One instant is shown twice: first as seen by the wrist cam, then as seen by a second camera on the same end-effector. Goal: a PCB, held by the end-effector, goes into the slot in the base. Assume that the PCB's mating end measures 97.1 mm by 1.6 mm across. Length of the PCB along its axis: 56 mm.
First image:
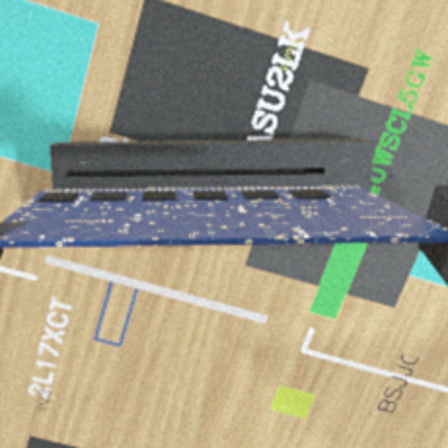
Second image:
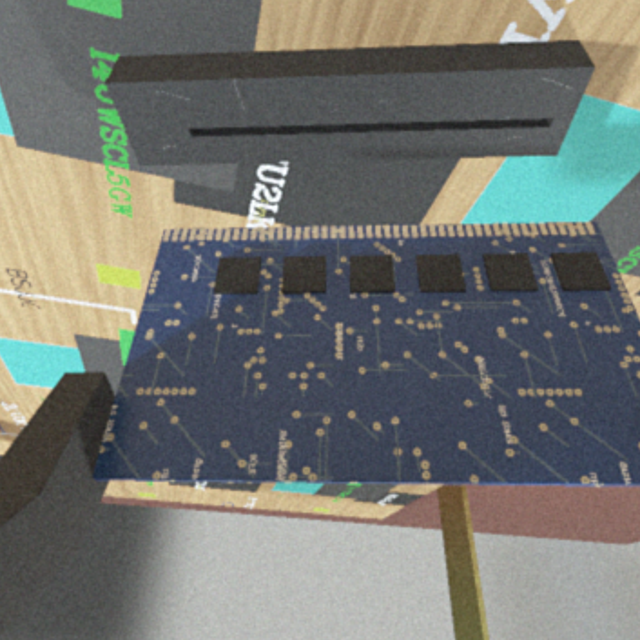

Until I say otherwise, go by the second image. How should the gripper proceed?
It's lined up and straight, so guide it straight in.

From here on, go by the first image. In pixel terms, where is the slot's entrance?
(195,172)

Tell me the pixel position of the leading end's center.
(201,190)

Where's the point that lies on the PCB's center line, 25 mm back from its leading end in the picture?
(207,208)

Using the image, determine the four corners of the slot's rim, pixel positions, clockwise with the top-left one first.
(68,170), (321,167), (321,174), (69,177)

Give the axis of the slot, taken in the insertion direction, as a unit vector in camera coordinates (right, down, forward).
[-0.02, -0.27, 0.96]

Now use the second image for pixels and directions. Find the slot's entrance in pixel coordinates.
(367,127)

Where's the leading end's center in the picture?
(375,227)

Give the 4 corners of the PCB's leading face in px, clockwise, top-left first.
(174,228), (584,220), (581,226), (176,232)

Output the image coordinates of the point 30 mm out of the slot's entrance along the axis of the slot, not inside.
(372,204)

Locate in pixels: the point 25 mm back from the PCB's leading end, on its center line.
(381,318)

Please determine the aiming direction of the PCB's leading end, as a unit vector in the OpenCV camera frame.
[0.02, -0.81, 0.58]

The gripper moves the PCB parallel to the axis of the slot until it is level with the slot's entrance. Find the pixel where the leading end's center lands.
(368,128)

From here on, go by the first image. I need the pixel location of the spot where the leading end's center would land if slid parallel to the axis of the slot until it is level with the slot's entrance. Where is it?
(194,172)
